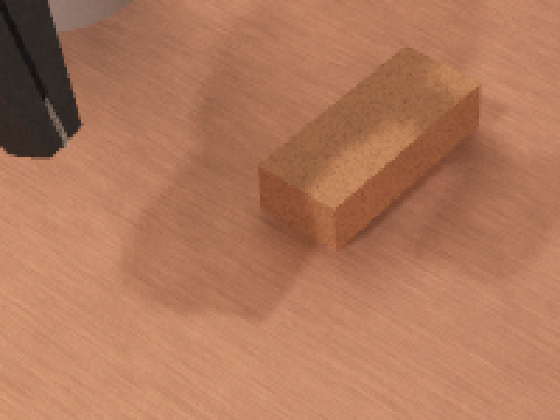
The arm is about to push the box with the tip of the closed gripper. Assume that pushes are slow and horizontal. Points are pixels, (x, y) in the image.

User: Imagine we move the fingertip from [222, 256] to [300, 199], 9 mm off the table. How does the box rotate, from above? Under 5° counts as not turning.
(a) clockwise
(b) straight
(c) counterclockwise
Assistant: b
